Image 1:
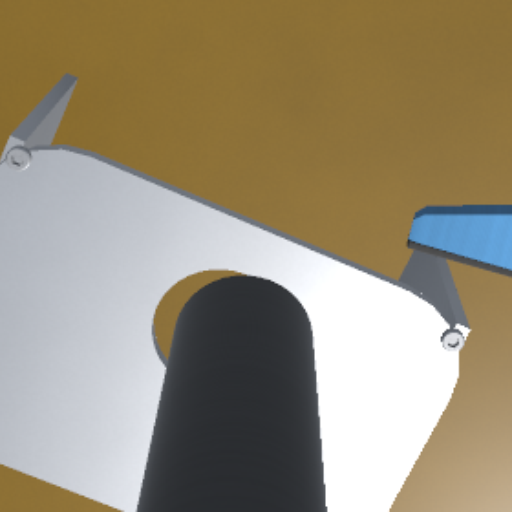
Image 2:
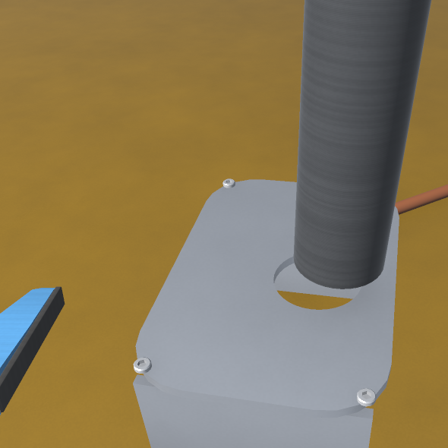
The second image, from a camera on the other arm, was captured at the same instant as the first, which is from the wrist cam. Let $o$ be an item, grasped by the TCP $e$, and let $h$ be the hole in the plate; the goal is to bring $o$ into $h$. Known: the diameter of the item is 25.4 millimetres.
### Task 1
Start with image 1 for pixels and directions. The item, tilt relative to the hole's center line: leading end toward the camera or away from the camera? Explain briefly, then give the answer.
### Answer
If it were straight, the item would be seen about 29° from end-on
It's seen about 27° from end-on
Its tail end leans 29 - 27 = 2° toward the camera, so its leading end points away from the camera
Answer: away
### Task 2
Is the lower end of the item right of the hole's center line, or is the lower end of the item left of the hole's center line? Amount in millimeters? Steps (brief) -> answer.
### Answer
Leading end at [243, 340], hole at [219, 331]
Gap along the axis ≈ 11.0 mm
Pushed straight in, it lands at [246, 311]
Its miss has a component of 23.7 px right
Scale that way ≈ 5.17 px/mm
Offset = 23.7 / 5.17 = 4.6 mm
Answer: 4.6 mm right
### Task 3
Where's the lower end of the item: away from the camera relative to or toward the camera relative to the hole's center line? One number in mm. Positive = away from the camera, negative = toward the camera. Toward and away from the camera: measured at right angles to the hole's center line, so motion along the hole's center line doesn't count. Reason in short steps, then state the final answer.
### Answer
Image 1: leading end at [243, 340], hole at [219, 331]
Image 2: leading end at [338, 258], hole at [317, 279]
Let g be the gap along the axis, d the offset away from image 1's camera, and s the offset to the right in image 1
s ≈ 4.6 mm
In image 1 it looks 0.9 mm out along the axis: 0.48 g + 0.88 d - 0.02 s = 0.9
In image 2 it looks 6.0 mm out along the axis: 0.76 g - 0.12 d - 0.64 s = 6.0
Solving: g = 11.0 mm, d = -4.9 mm
Answer: -4.9
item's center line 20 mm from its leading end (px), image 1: [239, 398]
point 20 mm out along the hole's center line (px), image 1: [211, 388]
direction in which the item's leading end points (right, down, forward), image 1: [-0.02, -0.21, 0.98]
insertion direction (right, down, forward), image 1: [0.00, -0.24, 0.97]
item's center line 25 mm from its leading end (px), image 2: [347, 182]
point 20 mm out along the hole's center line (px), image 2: [319, 224]
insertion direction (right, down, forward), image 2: [0.04, 0.76, 0.65]
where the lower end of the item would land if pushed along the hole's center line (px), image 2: [336, 287]
